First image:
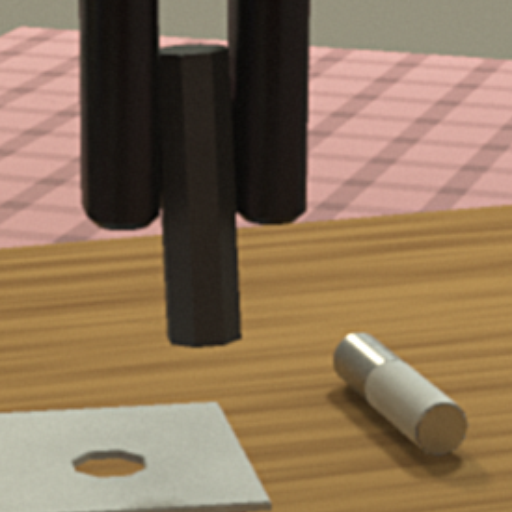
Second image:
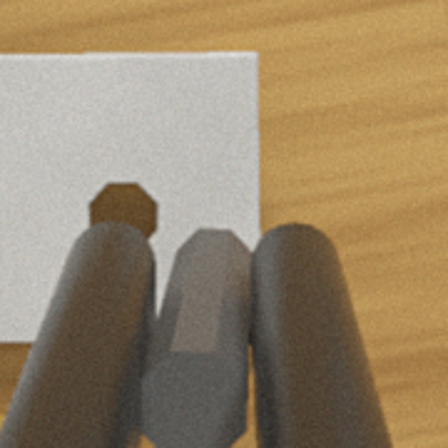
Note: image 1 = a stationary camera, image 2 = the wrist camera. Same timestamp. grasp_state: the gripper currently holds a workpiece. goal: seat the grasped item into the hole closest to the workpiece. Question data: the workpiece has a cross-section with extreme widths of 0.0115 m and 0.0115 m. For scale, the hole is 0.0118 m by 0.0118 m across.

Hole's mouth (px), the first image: [109, 463]
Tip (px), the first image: [204, 338]
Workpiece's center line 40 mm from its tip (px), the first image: [192, 93]
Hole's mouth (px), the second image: [122, 218]
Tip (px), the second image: [214, 267]
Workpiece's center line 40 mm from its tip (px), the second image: [197, 379]
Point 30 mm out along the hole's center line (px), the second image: [102, 290]
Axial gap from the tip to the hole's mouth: 20.8 mm
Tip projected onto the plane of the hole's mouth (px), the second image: [215, 220]
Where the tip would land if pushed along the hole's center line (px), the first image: [203, 459]

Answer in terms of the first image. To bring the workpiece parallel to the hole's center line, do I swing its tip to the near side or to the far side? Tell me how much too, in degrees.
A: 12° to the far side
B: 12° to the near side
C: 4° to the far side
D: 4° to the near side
C

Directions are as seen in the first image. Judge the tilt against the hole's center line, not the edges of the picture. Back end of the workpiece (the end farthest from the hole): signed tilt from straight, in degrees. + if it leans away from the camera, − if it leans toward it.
4°

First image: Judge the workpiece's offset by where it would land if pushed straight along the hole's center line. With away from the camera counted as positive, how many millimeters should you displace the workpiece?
-2.0 mm

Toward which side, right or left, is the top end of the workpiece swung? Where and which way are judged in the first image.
left

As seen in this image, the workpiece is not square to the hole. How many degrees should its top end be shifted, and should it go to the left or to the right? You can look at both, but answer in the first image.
3 degrees, to the right

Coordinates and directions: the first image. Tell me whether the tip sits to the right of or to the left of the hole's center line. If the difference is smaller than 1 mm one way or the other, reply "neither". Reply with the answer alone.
Right

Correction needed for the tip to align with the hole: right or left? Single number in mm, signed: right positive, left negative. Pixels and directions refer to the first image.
-15.5
